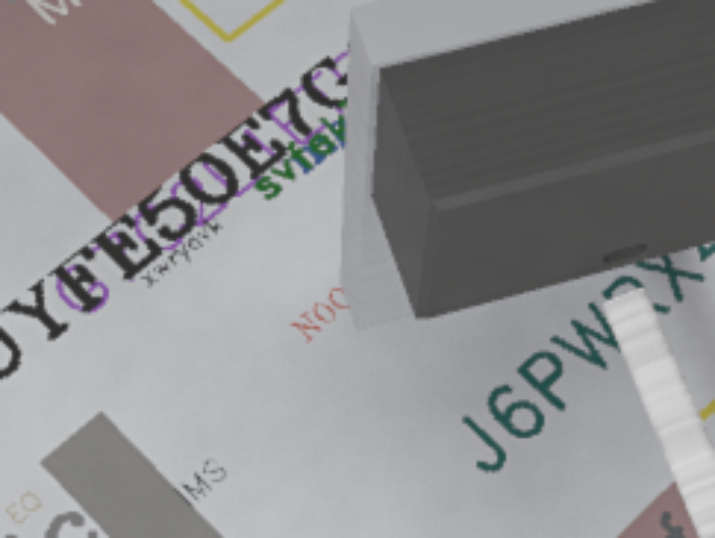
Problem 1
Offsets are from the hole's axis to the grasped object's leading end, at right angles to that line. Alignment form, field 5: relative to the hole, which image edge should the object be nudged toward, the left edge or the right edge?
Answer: Right edge

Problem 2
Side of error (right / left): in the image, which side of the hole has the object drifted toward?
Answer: Left
